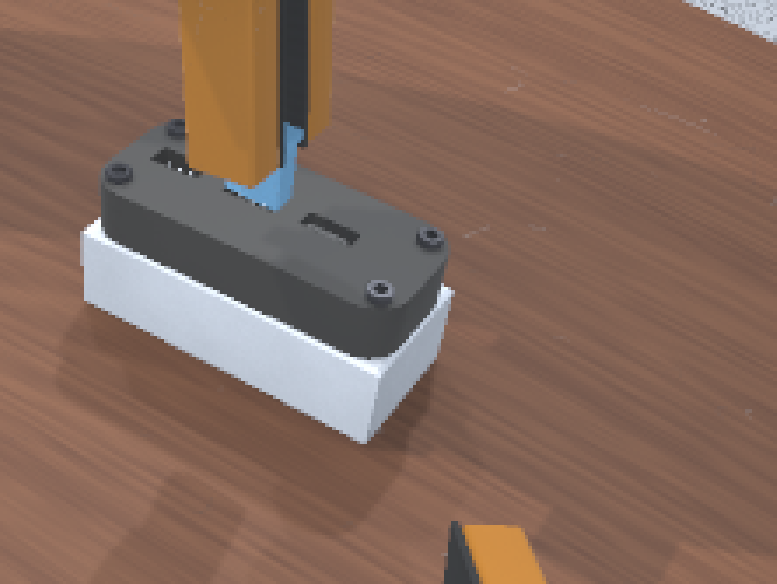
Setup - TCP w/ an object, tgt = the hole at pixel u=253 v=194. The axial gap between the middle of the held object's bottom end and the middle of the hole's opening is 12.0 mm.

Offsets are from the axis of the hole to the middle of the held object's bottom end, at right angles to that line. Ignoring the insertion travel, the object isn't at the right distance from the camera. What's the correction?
Move it farther from the camera.
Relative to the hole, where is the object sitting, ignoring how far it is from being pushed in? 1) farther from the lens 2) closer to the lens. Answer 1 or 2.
2
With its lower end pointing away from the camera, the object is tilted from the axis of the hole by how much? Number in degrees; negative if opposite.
4
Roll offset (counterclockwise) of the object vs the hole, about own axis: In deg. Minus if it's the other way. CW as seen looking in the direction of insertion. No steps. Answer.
0
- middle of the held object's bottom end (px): (258, 193)
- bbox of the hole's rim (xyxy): [221, 177, 285, 212]
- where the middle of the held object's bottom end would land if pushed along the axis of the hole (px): (254, 239)
